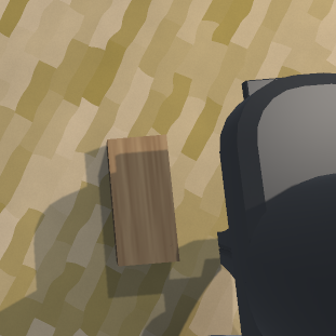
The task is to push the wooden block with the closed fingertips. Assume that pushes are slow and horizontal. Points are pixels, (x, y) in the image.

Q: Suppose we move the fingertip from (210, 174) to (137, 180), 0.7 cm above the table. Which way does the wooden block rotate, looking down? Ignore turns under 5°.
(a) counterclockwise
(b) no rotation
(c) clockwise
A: a
